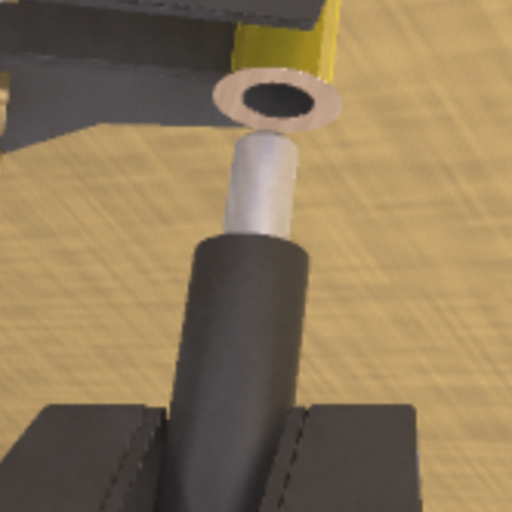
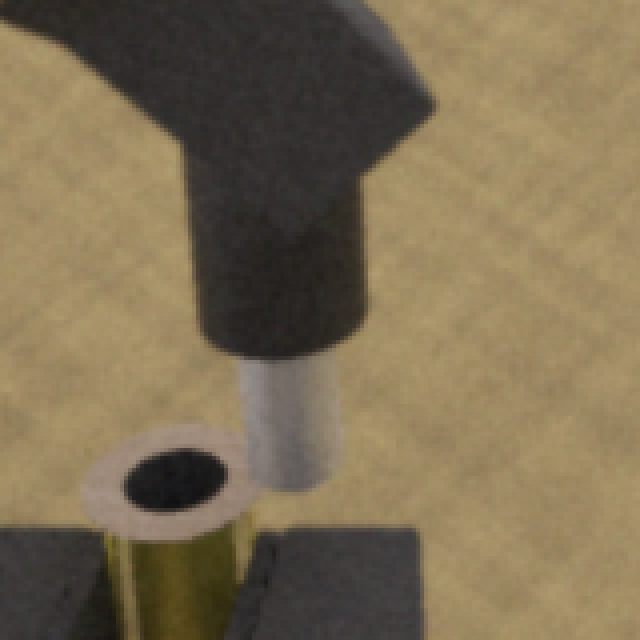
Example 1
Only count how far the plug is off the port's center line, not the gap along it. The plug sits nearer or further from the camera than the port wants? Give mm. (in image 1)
Further, 6.9 mm.
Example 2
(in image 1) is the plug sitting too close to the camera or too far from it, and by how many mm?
too far from the camera, 6.9 mm
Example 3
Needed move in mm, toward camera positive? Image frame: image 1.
6.9 mm
